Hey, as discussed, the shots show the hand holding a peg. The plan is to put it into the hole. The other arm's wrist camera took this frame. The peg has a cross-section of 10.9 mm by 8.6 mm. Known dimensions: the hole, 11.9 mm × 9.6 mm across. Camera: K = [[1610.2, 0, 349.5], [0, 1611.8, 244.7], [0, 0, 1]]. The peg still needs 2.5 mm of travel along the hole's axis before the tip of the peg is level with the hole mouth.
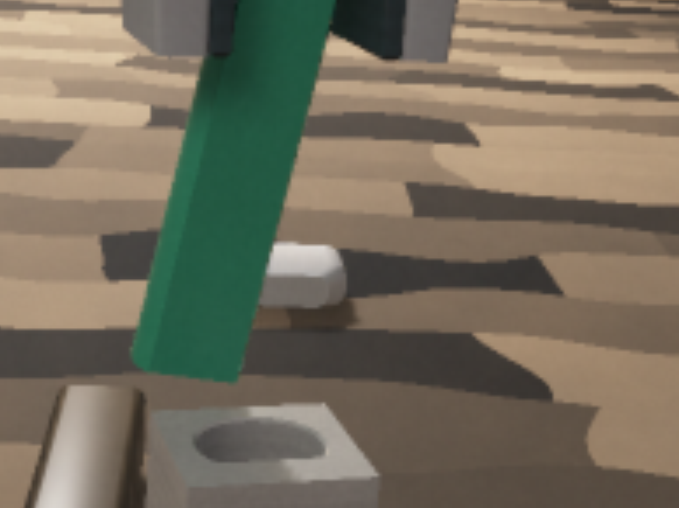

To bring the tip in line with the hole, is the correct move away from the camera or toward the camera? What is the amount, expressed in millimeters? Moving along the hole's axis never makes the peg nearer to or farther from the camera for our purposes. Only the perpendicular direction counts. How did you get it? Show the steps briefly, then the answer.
Tip at [184, 366], hole at [260, 442]
Gap along the axis ≈ 2.5 mm
Pushed straight in, it lands at [183, 390]
Its miss has a component of 48.7 px away from the camera
Scale that way ≈ 3.99 px/mm
Offset = 48.7 / 3.99 = 12.2 mm
Answer: 12.2 mm toward
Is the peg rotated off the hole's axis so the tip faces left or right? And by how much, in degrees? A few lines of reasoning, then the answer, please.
Tip at [184, 366]
30 mm back along its center line: [259, 71]
If it were straight, that would be at [200, 63]
The difference has a component of 58.7 px right
At about 10.72 px/mm, that's 58.7 / 10.72 = 5.5 mm
Its rear end leans asin(5.5 / 30) = 11° that way, so its tip points left
Answer: 11° left
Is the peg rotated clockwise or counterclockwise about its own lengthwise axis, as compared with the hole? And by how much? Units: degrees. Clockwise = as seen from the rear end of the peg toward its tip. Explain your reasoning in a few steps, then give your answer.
Across its tip, its midline runs from [131, 359] to [236, 372]
Matched to the hole, that would run from [131, 358] to [236, 373]
So it's rolled about 2° counterclockwise
Answer: 2° counterclockwise
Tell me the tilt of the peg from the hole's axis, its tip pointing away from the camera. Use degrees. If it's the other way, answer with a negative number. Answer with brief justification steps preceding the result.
If it were straight, the peg would be seen about 70° from end-on
It's seen about 71° from end-on
Its rear end leans 71 - 70 = 1° away from the camera, so its tip points toward the camera
Answer: -1
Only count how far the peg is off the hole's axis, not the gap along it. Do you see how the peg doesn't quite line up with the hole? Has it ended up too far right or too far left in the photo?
It's ended up too far left.
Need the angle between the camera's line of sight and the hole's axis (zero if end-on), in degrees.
67
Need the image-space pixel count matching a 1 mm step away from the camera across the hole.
4.3
